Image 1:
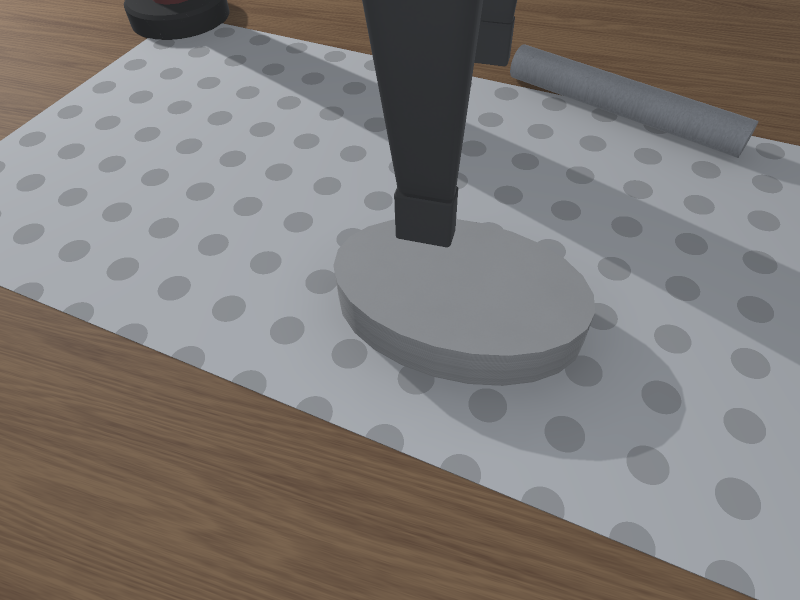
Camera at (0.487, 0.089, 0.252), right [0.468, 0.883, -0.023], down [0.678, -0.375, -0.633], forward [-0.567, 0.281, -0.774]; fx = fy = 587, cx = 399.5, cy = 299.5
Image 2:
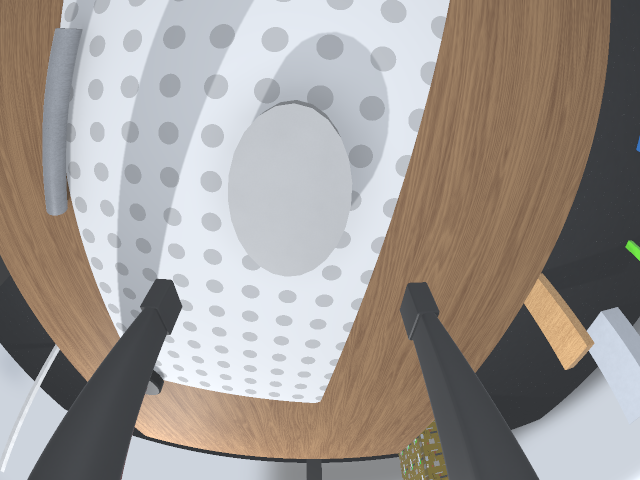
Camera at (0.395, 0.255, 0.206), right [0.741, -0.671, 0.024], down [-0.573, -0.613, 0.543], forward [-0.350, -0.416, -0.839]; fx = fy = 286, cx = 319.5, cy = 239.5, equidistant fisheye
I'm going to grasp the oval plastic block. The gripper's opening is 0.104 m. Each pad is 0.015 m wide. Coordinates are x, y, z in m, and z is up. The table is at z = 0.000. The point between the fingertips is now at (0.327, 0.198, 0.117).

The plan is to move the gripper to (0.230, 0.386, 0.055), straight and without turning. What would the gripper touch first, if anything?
Nothing

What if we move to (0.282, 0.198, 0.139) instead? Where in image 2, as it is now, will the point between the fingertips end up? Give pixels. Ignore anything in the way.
(221, 373)

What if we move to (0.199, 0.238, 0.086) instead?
(135, 317)

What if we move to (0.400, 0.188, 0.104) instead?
(431, 196)

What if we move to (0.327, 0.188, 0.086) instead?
(303, 266)
